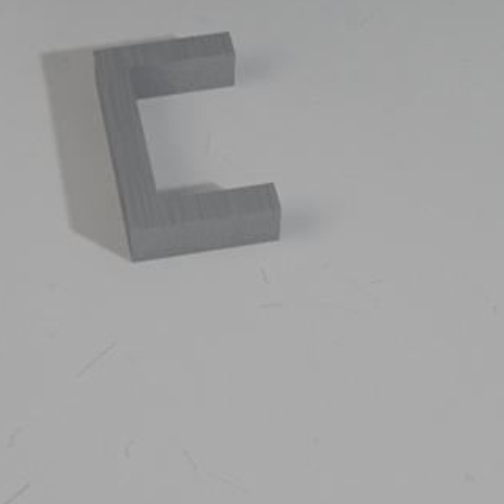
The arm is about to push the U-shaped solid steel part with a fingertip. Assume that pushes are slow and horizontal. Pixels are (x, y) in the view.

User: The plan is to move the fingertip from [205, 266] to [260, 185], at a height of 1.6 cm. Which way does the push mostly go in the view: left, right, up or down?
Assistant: up

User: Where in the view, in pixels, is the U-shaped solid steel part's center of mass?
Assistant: [161, 145]

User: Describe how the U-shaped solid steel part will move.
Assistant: It slides, and turns counterclockwise by about 25° (seen from above).
